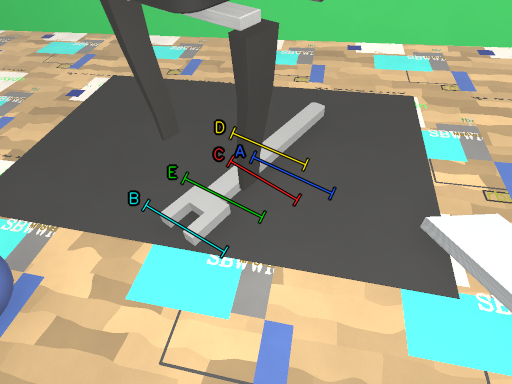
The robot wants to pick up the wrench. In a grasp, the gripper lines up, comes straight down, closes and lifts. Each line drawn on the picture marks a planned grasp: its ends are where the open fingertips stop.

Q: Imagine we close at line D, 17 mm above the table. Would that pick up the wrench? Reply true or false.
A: false
